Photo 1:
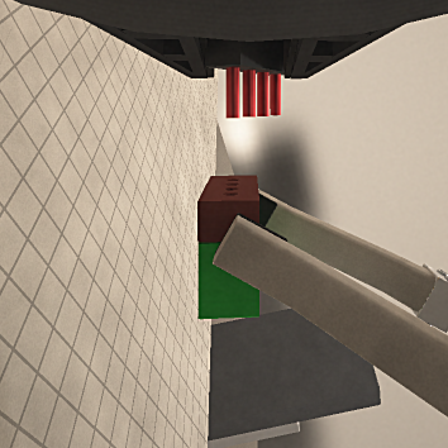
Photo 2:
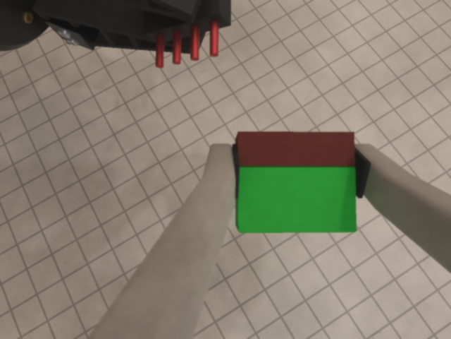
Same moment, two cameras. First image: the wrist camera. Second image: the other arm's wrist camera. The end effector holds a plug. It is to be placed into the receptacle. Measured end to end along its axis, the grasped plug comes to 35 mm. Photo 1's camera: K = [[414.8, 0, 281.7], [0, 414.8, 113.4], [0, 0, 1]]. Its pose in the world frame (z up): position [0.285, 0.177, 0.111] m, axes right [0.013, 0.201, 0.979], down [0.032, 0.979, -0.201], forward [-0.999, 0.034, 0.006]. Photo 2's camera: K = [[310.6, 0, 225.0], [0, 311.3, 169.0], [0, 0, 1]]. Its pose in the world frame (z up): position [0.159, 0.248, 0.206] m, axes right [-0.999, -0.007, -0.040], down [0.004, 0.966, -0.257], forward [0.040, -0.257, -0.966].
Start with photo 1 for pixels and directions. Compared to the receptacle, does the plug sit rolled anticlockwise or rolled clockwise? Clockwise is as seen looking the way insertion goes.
Clockwise
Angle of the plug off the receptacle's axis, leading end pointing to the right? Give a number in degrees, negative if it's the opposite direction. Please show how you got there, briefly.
Leading end at (256, 116)
10 mm back along its center line: (256, 77)
If it were straight, that would be at (256, 77)
The difference has a component of 0.1 px to the left
At about 3.9 px/mm, that's 0.1 / 3.9 = 0.0 mm
Its tail end leans asin(0.0 / 10) = 0° that way
So: 0
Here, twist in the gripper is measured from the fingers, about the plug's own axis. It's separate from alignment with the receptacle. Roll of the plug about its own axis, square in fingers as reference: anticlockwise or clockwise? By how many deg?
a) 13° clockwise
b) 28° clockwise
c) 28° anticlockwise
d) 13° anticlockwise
b
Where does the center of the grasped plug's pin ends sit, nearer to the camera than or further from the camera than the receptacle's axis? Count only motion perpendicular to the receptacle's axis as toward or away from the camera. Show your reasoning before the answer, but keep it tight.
Photo 1: leading end at (256, 116), receptacle at (231, 186)
Photo 2: leading end at (185, 61), receptacle at (290, 135)
Let g be the gap along the axis, d the offset away from photo 1's camera, and s the offset to the right in photo 1
s ≈ 7.3 mm
In photo 1 it looks 17.5 mm out along the axis: 0.98 g + 0.2 d - 0.01 s = 17.5
In photo 2 it looks -37.7 mm across the axis (right is positive): 0.97 d + 0.25 s = -37.7
Solving: g = 26.2 mm, d = -40.7 mm
So: Nearer
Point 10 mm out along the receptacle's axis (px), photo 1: (231, 158)
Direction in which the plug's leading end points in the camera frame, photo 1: [0.00, 1.00, 0.03]
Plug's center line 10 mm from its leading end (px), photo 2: (185, 34)
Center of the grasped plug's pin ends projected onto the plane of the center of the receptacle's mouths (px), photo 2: (185, 131)
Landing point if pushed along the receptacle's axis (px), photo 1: (256, 218)
